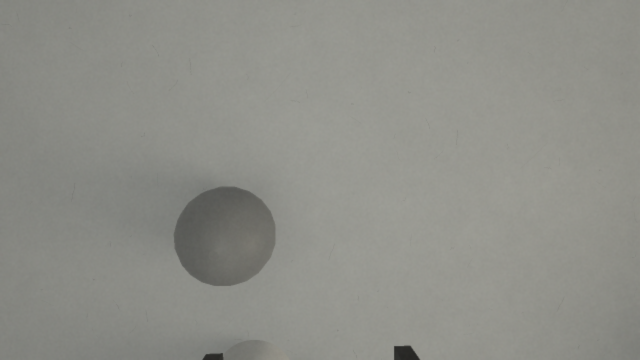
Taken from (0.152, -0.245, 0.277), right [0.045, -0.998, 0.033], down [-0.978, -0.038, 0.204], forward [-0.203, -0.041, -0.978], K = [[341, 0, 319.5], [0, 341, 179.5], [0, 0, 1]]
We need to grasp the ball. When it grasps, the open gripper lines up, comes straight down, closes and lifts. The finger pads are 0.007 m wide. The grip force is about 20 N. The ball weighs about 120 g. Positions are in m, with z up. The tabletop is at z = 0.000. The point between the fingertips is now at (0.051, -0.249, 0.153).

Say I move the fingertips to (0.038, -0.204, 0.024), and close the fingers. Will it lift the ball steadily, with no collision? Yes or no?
No

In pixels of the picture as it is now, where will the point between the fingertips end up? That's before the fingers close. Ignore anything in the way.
(251, 254)

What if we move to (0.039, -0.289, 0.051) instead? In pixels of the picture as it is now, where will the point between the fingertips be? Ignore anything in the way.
(363, 271)

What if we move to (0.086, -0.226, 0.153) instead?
(253, 278)

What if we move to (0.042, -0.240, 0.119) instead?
(290, 326)
